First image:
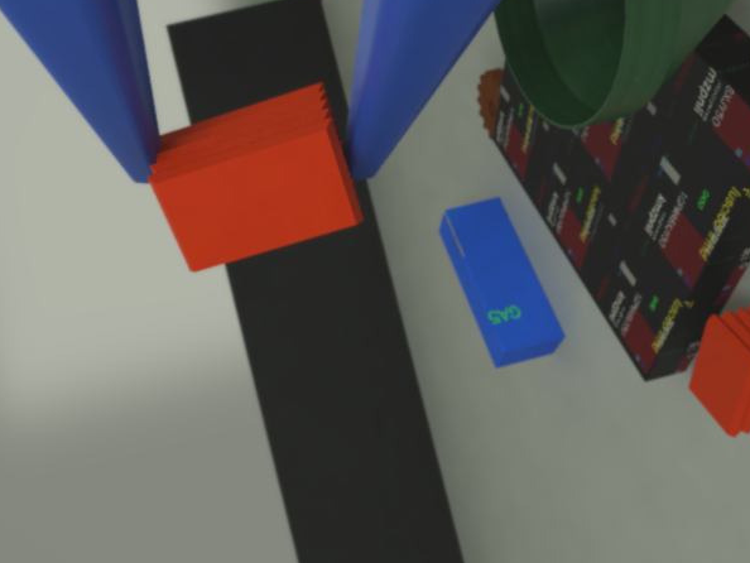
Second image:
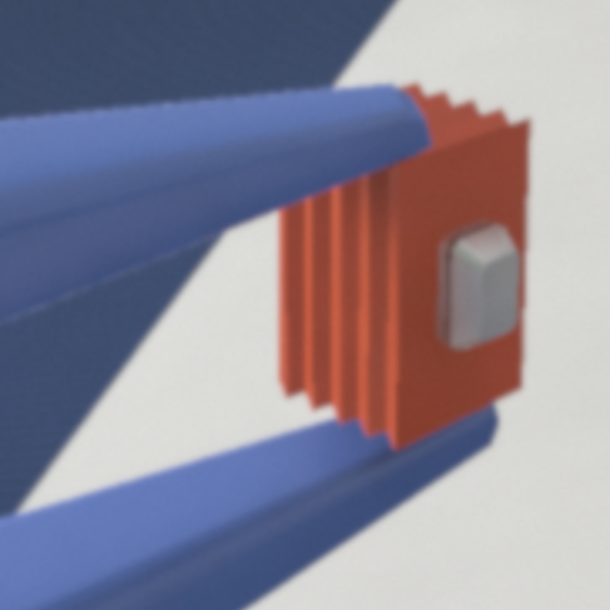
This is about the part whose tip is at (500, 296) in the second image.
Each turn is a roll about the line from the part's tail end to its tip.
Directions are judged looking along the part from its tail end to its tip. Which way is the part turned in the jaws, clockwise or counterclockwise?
Counterclockwise
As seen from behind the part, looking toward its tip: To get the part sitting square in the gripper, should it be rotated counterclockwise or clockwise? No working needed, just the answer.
Clockwise
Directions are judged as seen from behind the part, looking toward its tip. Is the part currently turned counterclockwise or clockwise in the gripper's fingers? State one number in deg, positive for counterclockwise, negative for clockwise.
18
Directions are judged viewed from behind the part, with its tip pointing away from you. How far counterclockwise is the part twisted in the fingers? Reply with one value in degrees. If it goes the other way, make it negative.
18
